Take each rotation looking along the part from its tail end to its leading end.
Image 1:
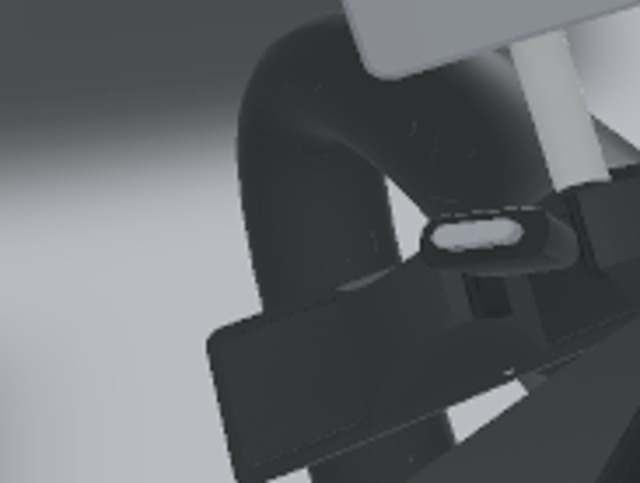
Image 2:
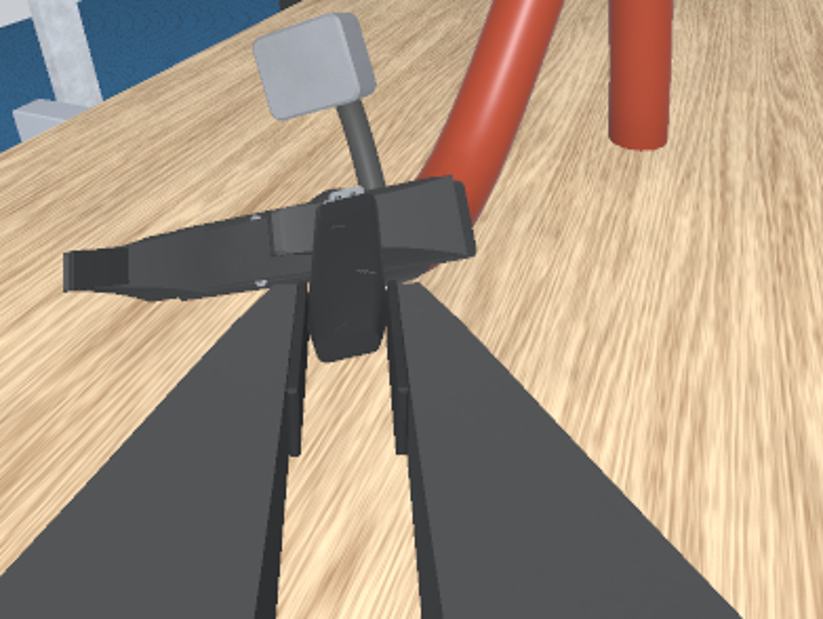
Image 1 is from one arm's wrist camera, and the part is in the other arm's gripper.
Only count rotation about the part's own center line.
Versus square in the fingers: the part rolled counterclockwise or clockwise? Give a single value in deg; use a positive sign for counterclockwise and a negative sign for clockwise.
+16
